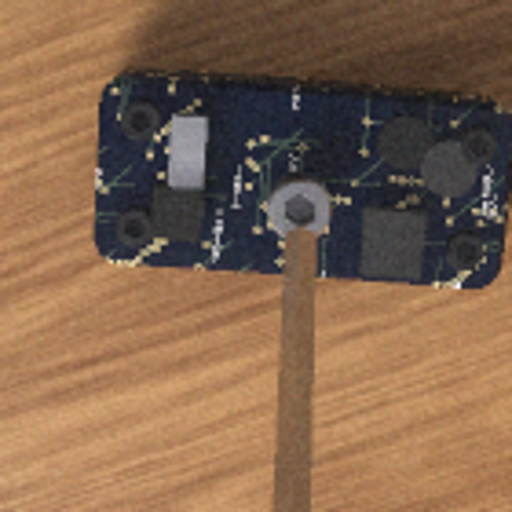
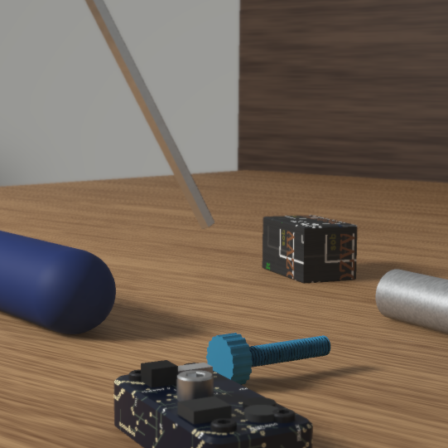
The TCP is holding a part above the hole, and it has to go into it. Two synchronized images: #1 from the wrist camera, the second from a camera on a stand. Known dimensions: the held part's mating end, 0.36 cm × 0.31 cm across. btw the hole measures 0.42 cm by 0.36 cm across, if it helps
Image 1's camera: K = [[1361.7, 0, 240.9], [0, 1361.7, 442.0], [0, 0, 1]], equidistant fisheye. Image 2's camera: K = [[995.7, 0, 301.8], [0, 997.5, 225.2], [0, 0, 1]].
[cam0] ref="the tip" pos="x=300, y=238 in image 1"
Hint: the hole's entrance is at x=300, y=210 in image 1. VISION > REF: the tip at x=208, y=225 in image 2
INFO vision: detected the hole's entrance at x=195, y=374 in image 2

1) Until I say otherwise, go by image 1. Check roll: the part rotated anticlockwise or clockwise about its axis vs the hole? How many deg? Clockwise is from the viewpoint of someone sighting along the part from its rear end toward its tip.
4 degrees anticlockwise
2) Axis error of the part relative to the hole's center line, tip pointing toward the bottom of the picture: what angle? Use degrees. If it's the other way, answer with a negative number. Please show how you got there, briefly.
Tip at x=300, y=238
30 mm back along its center line: x=293, y=471
If it were straight, that would be at x=316, y=320
The difference has a component of 165.3 px toward the bottom of the picture
At about 11.51 px/mm, that's 165.3 / 11.51 = 14.4 mm
Its rear end leans asin(14.4 / 30) = 29° that way, so its tip points toward the top of the picture
So: -29
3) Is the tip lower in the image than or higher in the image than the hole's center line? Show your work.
Tip at x=300, y=238, hole at x=300, y=210
Gap along the axis ≈ 32.7 mm
Pushed straight in, it lands at x=289, y=181
Its miss has a component of 29.7 px toward the top of the picture
Scale that way ≈ 7.91 px/mm
Offset = 29.7 / 7.91 = 3.8 mm
So: Higher
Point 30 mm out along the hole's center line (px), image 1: x=312, y=268
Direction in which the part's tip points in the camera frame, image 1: [0.05, -0.76, 0.65]
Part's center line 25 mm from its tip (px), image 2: x=157, y=124
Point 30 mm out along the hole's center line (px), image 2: x=196, y=239
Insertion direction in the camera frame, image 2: [-0.02, 0.99, 0.12]
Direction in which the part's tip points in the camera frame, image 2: [0.40, 0.85, 0.34]
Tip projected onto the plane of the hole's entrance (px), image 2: x=207, y=370
